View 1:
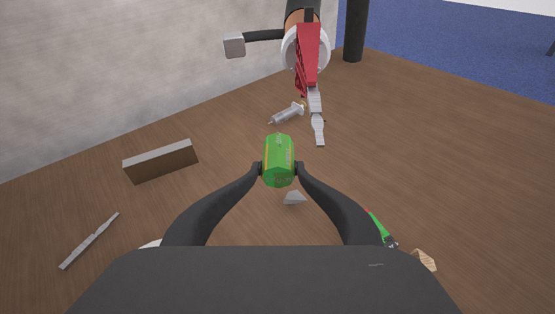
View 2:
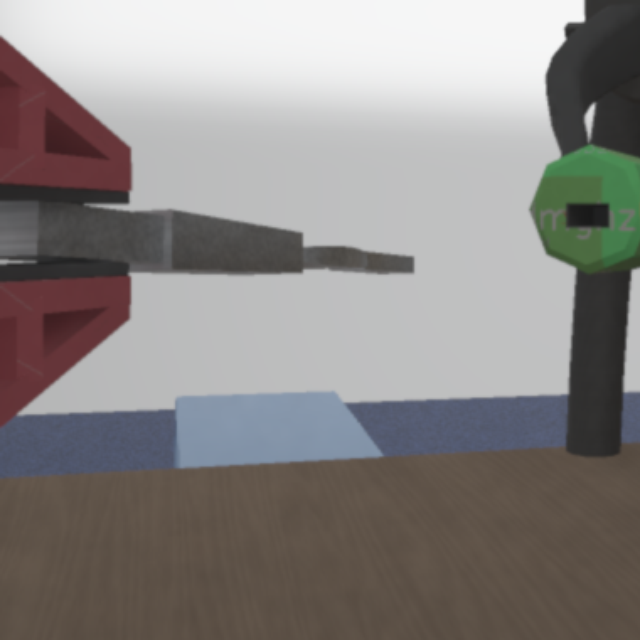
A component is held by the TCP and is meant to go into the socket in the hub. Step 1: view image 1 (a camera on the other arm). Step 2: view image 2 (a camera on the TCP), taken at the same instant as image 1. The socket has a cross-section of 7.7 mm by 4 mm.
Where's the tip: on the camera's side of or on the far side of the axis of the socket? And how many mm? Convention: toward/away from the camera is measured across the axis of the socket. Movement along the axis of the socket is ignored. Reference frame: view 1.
12.2 mm to the far side
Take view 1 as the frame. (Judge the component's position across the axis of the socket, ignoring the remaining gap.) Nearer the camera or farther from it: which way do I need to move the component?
Nearer the camera.
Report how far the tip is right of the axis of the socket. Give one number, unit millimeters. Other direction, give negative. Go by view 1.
33.6
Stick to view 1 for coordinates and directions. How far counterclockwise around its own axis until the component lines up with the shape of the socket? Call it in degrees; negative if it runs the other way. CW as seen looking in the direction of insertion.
-2
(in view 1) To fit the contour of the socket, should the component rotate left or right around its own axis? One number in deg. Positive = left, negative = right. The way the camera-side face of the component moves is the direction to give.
2
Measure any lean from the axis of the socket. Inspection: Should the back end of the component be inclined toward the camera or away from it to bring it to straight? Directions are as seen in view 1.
The back end should be inclined 4° away from the camera.
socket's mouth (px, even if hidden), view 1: (278, 143)
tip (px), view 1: (320, 146)
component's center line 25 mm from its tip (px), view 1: (317, 125)
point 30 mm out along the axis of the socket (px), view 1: (278, 120)
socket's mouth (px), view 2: (587, 215)
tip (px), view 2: (398, 265)
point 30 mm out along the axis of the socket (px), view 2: (529, 212)
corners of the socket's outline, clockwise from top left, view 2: (567, 204), (608, 204), (608, 226), (567, 226)
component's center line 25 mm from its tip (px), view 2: (327, 259)
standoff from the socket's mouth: 6.0 mm
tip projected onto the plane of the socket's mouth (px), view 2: (412, 264)
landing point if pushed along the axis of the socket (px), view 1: (321, 151)
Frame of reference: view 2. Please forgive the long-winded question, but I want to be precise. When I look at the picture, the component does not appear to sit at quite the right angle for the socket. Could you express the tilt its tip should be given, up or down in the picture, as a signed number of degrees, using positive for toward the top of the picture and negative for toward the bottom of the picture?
+4°
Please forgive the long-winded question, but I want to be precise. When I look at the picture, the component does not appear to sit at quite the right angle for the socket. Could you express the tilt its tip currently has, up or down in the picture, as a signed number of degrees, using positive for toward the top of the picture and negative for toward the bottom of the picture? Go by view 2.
-4°
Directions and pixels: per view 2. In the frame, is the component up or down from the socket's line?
It's down from the line in the frame.
